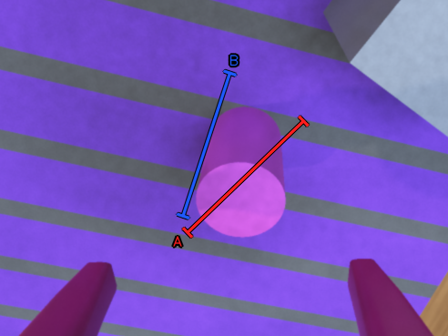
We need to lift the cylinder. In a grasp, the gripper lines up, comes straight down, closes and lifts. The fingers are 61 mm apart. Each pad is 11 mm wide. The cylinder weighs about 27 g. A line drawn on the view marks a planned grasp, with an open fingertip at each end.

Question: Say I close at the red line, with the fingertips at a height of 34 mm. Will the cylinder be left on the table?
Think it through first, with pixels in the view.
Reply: Open fingertips: (187, 232) and (303, 121)
Way in: clear.
The fingers overlap it by 12 mm from their tips.
Width at the pads: 28 mm
Once gripped, the pads press on it head-on.
Weight: about 27 g
Center of mass: (243, 167), 1 mm horizontally from the middle of where it's gripped
The pads can hold that.
Answer: No.
